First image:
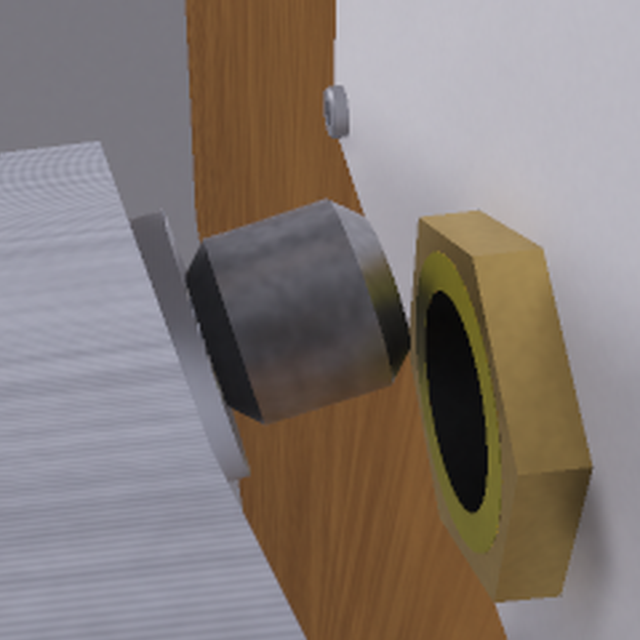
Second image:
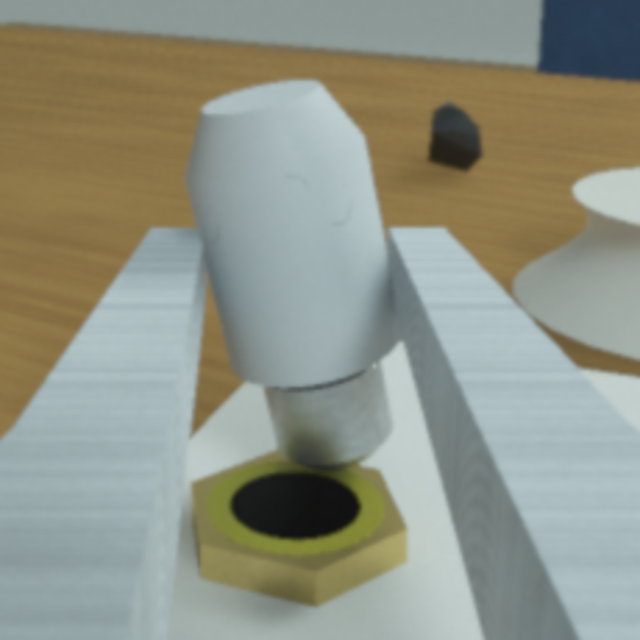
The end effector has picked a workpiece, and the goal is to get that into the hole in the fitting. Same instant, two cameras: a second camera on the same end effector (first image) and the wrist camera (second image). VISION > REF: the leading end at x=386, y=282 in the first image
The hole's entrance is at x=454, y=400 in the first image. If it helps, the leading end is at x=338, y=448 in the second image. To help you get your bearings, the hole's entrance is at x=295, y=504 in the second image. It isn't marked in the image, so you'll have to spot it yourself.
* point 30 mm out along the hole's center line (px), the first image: x=21, y=448
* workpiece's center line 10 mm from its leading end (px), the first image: x=257, y=324
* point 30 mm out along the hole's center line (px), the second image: x=297, y=258
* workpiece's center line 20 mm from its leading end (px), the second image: x=305, y=300
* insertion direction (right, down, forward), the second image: [0.00, 0.96, 0.27]
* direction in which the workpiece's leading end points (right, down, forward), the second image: [0.21, 0.94, 0.27]
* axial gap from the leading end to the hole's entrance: 2.4 mm
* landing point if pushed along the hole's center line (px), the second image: x=337, y=465
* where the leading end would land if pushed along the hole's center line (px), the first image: x=418, y=278
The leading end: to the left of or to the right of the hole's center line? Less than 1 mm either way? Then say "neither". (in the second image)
right
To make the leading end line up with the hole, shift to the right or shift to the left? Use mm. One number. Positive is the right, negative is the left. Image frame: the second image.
-5.0
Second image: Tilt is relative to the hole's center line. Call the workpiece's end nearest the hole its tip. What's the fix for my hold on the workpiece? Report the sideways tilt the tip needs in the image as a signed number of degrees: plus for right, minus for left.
-12°
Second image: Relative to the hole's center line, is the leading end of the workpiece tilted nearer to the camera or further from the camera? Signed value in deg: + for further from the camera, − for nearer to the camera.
1
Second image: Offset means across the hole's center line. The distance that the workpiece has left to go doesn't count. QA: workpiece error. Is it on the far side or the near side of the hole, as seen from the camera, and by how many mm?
Far side, 9.3 mm
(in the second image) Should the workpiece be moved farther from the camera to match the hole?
No
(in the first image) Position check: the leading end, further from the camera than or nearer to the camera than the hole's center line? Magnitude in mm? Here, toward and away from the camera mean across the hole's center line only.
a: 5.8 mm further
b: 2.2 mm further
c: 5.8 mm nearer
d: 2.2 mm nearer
a
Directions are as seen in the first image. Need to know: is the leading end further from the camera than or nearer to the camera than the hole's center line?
further
